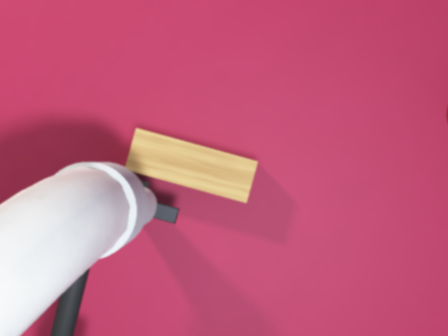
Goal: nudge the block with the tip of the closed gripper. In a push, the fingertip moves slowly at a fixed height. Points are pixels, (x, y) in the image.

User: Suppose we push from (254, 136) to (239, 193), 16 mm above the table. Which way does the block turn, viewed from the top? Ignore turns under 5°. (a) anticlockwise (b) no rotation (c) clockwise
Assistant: c
